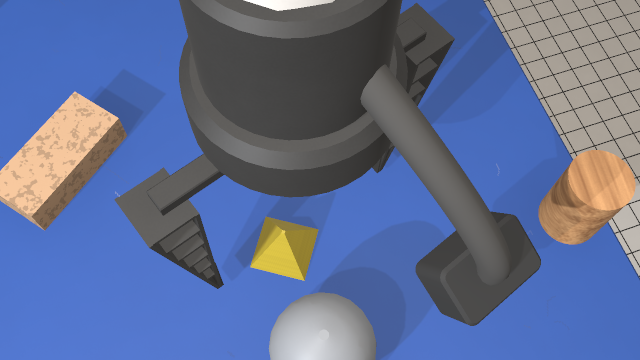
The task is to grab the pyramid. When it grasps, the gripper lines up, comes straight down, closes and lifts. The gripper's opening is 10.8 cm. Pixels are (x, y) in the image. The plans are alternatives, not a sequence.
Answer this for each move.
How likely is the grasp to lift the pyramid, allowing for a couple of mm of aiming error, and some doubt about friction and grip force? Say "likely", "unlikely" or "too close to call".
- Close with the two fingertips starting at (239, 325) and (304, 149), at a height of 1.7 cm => too close to call
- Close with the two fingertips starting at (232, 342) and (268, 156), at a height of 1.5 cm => unlikely
